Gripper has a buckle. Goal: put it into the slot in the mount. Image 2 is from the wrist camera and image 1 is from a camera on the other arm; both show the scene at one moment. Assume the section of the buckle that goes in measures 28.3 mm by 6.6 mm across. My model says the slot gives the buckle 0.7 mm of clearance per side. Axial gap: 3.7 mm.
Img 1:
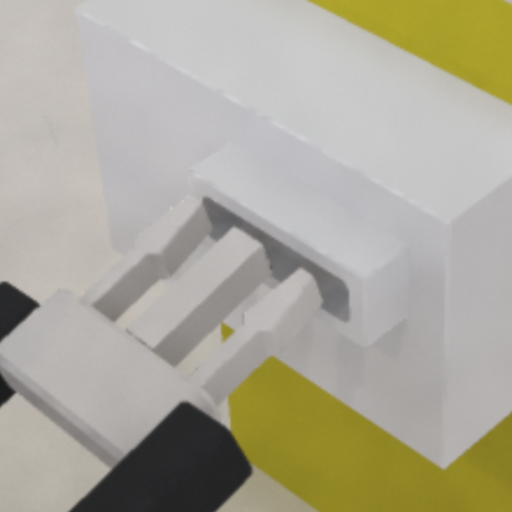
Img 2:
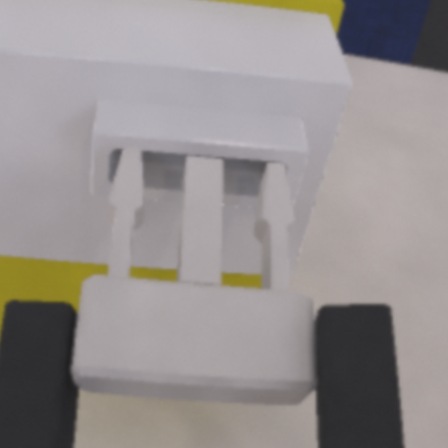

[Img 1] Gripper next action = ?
Tilt the buckle's rear end 8 degrees toward the top of the picture and 12 degrees to the near side, pivoting on its leading end. Move the buckle 3 mm toward the bottom of the picture and 4 mm to the far side. Then guide it straight in.
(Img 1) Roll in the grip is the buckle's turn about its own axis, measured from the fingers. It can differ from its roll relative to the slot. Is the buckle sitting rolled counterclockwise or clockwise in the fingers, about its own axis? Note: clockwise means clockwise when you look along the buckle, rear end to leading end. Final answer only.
clockwise
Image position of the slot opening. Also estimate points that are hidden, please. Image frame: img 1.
(274, 258)
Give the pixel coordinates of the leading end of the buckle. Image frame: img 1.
(255, 247)
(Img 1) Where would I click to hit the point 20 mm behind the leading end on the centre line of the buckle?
(155, 343)
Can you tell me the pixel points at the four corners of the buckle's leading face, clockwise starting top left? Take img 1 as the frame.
(188, 193), (313, 276), (323, 304), (200, 221)
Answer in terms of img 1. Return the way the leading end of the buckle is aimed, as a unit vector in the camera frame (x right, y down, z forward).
[0.68, -0.68, 0.29]
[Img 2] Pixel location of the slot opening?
(197, 174)
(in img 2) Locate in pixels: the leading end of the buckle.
(202, 167)
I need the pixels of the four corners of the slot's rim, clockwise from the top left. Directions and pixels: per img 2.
(109, 147), (289, 162), (280, 198), (107, 185)
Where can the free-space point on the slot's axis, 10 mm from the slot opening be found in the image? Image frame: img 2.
(198, 215)
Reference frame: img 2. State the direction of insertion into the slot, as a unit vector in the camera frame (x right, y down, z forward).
[-0.07, -0.64, 0.77]
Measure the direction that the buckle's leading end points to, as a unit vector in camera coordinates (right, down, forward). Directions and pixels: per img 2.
[0.00, -0.81, 0.59]
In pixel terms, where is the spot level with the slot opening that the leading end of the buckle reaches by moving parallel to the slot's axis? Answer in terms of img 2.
(202, 153)
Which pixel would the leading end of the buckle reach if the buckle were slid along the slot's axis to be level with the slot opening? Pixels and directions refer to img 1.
(273, 235)
